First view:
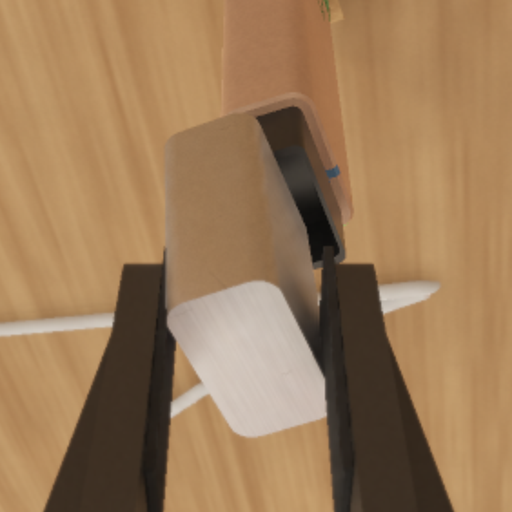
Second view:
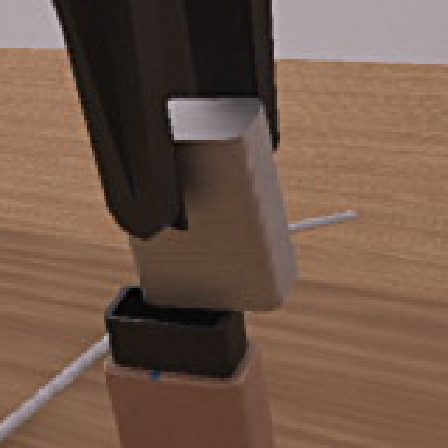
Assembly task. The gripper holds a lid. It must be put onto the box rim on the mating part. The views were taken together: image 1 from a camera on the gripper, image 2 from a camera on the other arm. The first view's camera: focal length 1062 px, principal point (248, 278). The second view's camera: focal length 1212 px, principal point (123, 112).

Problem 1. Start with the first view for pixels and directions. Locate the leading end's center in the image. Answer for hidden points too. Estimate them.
(238, 191)

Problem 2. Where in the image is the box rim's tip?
(291, 214)

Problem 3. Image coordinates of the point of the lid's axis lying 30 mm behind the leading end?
(252, 340)

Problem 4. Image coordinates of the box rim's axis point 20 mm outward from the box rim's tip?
(296, 305)

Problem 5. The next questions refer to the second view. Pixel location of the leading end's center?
(220, 286)

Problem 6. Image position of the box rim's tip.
(171, 306)

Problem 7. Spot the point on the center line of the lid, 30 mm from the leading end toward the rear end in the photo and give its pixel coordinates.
(185, 140)

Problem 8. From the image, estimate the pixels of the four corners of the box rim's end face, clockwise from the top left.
(124, 284), (243, 295), (222, 330), (99, 317)

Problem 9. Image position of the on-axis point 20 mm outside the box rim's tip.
(152, 208)

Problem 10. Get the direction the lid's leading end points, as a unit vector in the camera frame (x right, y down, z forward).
[0.23, 0.88, 0.42]

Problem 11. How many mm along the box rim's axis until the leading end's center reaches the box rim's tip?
1.3 mm

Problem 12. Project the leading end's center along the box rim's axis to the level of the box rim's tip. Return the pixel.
(221, 292)

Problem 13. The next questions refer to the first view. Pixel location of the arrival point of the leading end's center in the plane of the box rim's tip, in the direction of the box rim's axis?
(238, 186)

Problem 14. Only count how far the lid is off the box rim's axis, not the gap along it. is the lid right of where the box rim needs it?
no

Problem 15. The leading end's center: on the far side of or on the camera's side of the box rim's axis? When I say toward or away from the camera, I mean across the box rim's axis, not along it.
Camera's side

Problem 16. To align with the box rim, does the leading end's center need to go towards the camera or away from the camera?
Away

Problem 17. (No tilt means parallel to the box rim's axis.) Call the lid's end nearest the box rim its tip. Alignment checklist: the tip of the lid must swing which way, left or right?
right

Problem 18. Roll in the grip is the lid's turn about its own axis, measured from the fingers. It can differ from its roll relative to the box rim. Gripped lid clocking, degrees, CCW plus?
+20°

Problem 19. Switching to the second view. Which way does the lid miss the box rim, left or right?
right

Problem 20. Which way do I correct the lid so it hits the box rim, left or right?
left

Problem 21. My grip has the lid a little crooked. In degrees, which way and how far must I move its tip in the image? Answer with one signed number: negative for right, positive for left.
3°
